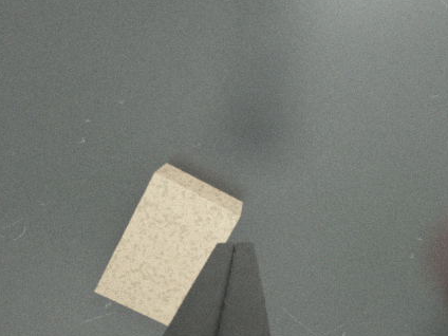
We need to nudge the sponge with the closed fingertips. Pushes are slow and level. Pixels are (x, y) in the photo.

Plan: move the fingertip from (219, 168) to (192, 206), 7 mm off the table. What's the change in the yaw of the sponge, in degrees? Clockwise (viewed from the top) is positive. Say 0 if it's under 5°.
0

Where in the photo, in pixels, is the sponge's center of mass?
(171, 245)

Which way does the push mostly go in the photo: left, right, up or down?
down
